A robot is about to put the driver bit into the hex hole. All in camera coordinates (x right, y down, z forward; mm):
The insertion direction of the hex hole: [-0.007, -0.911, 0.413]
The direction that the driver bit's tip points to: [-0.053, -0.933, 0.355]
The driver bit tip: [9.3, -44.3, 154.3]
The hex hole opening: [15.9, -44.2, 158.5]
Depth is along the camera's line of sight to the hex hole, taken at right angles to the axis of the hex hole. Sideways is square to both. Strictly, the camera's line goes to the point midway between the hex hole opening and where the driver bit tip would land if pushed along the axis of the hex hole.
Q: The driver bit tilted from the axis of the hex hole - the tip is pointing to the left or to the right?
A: Left
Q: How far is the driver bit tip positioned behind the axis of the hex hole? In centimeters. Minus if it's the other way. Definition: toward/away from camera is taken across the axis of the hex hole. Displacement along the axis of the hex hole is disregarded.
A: -0.46
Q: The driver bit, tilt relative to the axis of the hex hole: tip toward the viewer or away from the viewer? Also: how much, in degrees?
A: 4° toward
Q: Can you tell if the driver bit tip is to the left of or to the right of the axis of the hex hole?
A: Left
